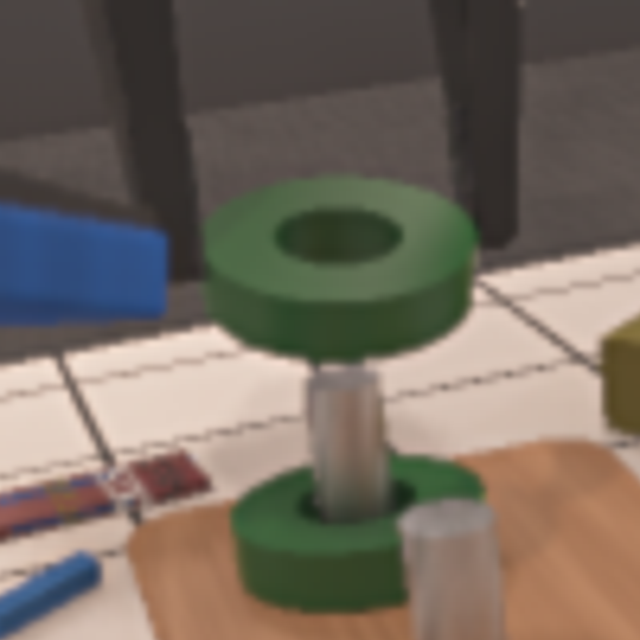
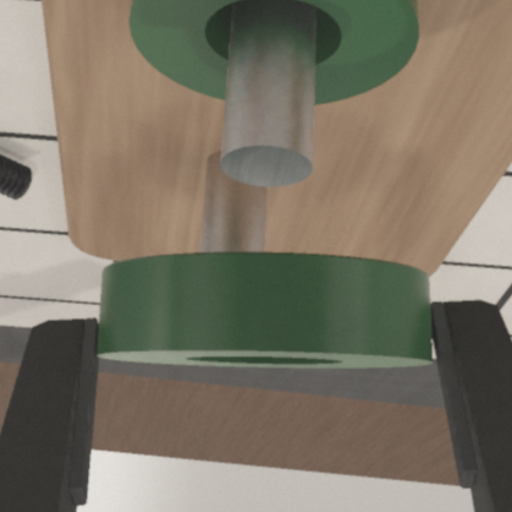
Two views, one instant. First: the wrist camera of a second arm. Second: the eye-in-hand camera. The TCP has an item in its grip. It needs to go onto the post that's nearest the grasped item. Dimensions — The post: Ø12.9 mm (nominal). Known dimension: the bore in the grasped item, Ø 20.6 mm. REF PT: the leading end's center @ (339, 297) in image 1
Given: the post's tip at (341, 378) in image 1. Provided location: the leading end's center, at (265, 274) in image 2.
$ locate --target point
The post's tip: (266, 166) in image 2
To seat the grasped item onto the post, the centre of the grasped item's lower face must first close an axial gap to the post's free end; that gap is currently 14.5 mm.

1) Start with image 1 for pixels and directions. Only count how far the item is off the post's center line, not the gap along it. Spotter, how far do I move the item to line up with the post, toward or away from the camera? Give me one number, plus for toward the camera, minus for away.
-2.6 mm

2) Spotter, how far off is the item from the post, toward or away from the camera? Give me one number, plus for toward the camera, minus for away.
+2.6 mm

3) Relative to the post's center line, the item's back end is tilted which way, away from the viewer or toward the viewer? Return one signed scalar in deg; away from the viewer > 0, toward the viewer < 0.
-12.5

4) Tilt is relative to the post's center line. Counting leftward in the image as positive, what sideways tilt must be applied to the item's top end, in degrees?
5.8°

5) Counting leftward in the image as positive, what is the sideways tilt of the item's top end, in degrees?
-5.8°

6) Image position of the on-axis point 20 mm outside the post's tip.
(326, 261)

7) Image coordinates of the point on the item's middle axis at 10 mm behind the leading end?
(338, 241)

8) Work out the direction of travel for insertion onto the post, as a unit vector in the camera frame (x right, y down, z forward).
[0.11, 0.92, 0.37]

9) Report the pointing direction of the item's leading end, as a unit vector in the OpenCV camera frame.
[0.00, 0.83, 0.56]

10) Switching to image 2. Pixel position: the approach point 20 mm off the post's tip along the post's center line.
(259, 307)

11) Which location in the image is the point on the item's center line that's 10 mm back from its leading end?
(264, 352)

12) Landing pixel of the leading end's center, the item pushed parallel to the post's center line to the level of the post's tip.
(269, 176)

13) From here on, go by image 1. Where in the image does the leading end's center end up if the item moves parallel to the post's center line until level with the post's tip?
(349, 382)
